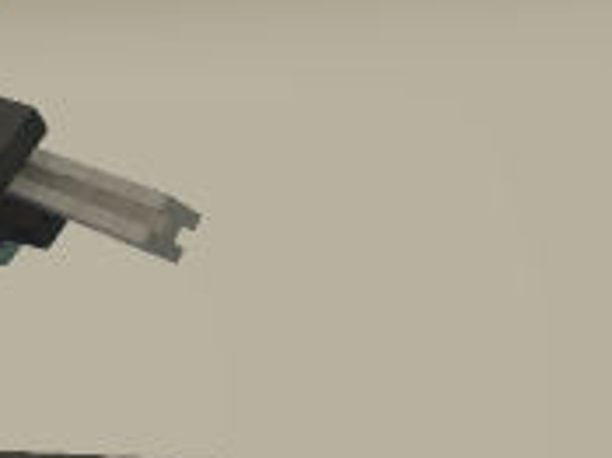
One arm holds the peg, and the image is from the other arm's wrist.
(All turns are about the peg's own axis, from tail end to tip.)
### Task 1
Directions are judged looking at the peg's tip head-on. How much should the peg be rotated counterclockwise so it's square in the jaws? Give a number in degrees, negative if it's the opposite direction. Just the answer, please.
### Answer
-18
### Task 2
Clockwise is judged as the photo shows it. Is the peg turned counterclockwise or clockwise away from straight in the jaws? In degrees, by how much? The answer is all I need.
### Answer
counterclockwise, 18°
